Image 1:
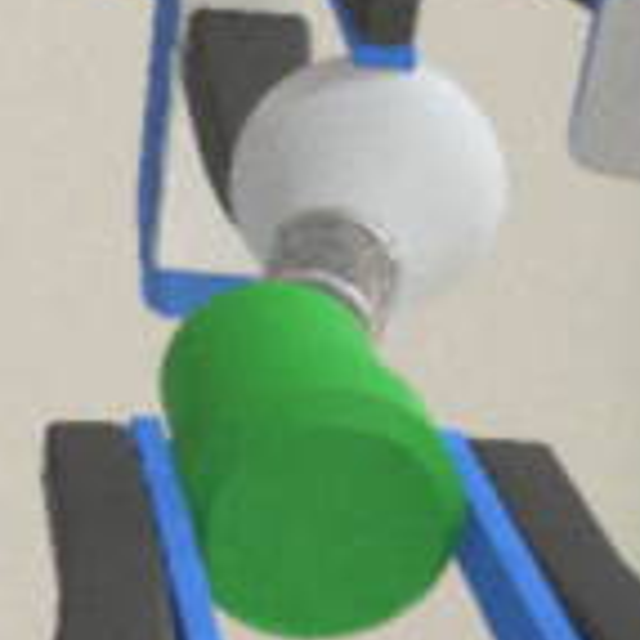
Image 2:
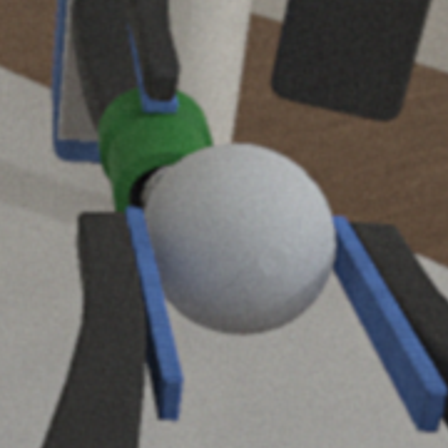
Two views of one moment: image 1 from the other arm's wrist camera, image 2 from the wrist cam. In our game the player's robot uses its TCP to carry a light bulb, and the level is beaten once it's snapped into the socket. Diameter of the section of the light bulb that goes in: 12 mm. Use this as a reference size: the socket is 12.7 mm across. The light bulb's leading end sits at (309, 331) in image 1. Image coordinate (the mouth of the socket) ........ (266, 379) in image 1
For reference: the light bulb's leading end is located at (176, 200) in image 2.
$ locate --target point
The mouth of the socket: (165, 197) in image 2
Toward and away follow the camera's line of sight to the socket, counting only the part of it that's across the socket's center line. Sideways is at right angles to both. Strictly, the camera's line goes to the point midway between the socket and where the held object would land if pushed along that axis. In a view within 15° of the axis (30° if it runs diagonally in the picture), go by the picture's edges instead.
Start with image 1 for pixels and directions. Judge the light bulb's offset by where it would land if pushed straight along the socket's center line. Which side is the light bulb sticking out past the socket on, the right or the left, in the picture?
right
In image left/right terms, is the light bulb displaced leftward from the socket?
No
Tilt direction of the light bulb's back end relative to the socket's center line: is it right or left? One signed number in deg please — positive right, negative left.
+23.7
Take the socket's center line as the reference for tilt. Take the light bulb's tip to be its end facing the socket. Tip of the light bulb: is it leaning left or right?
Left.
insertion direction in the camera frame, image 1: [-0.01, 0.32, -0.95]
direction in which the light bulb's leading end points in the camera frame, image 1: [-0.39, 0.43, -0.82]
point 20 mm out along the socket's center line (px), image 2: (178, 266)
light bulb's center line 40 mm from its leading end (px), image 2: (272, 260)
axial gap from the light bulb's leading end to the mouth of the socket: 9 mm
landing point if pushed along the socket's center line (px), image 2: (170, 170)
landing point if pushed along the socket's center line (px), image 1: (331, 379)
